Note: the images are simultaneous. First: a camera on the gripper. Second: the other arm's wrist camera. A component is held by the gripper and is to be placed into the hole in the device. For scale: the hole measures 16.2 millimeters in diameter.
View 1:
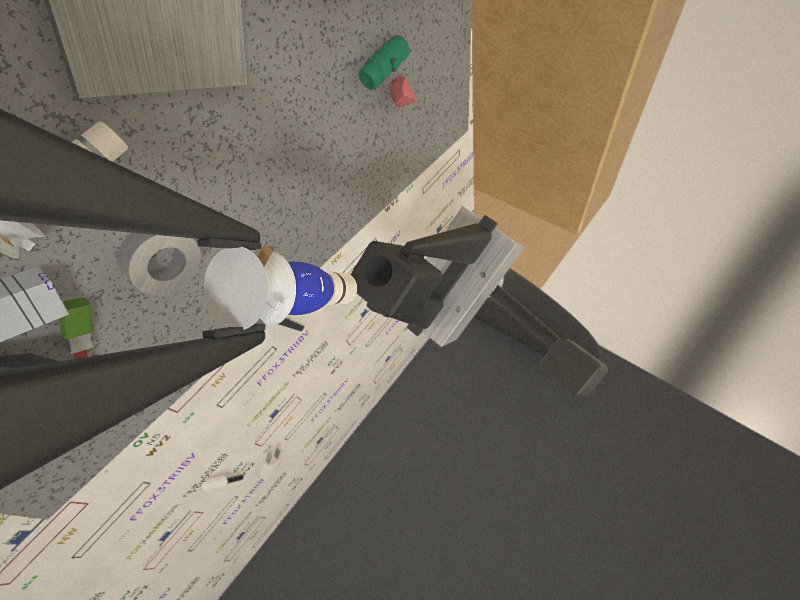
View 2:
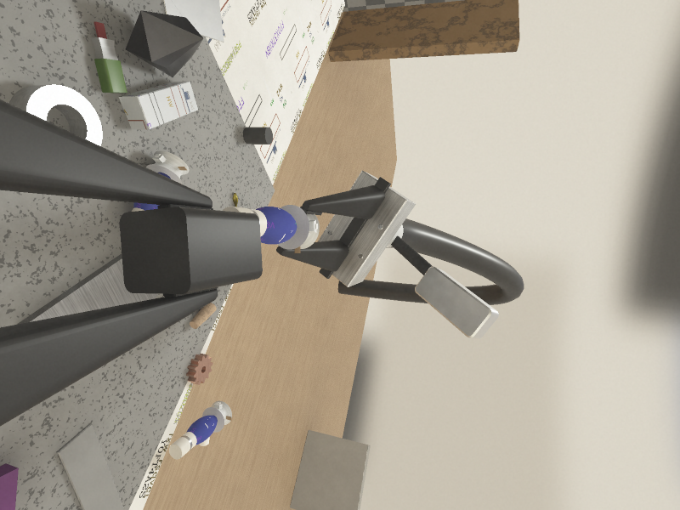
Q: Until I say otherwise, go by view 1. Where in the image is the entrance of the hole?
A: (378, 271)
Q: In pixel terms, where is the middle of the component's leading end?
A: (344, 288)
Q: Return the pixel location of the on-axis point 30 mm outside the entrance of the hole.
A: (347, 270)
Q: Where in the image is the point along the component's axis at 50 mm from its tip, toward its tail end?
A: (277, 288)
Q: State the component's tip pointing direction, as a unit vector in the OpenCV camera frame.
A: [0.39, -0.03, 0.92]
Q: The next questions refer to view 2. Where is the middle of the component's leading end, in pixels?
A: (229, 222)
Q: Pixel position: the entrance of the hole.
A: (229, 253)
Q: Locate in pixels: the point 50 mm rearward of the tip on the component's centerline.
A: (283, 226)
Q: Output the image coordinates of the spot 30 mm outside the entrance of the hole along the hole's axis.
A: (266, 250)
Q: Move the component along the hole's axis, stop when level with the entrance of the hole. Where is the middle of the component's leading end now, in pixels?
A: (216, 221)
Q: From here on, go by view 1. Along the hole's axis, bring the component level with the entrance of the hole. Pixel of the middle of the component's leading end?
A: (353, 287)
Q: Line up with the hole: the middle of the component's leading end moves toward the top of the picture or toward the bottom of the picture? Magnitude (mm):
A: Up, 8.4 mm
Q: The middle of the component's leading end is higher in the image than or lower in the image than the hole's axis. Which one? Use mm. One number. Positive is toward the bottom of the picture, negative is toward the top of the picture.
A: 8.4
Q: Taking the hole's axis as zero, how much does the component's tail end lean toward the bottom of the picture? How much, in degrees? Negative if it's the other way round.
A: -2
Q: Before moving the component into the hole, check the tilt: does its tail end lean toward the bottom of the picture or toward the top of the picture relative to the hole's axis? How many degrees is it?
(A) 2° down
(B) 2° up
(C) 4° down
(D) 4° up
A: B
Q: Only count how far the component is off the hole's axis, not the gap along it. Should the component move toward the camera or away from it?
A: toward
